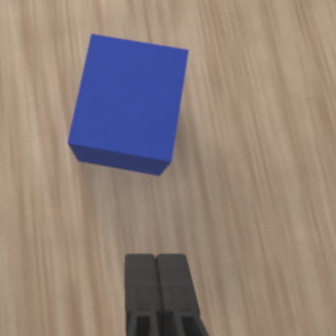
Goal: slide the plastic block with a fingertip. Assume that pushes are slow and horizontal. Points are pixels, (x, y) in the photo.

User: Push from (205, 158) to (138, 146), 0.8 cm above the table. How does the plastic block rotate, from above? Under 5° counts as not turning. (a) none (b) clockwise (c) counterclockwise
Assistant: b
